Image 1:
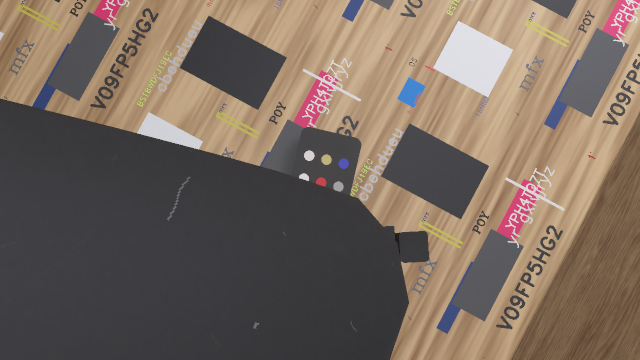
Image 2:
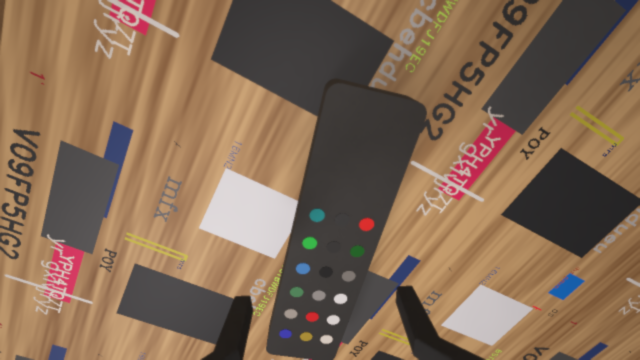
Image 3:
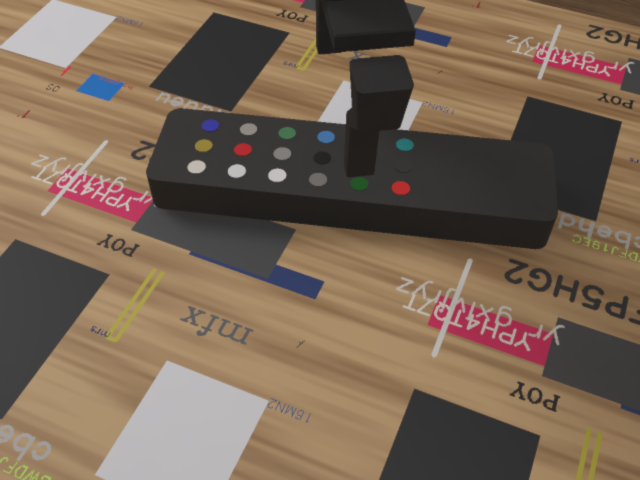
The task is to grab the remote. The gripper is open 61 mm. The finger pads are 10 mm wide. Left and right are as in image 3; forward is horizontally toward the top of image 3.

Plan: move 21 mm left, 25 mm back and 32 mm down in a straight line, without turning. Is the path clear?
No.
